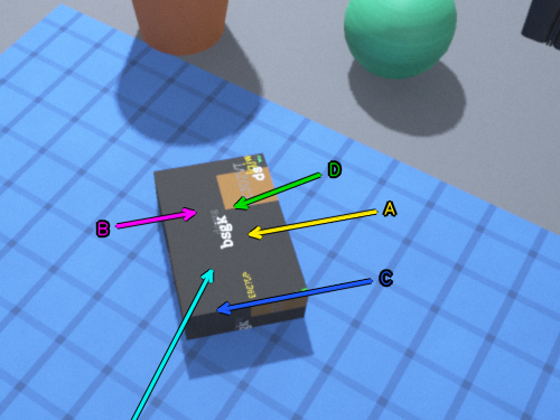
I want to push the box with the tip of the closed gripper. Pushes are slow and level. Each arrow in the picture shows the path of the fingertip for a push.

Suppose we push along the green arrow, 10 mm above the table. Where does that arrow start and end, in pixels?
From (319, 174) to (236, 206)

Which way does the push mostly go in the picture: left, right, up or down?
left

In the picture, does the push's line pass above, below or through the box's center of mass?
Above it

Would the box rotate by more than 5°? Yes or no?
Yes
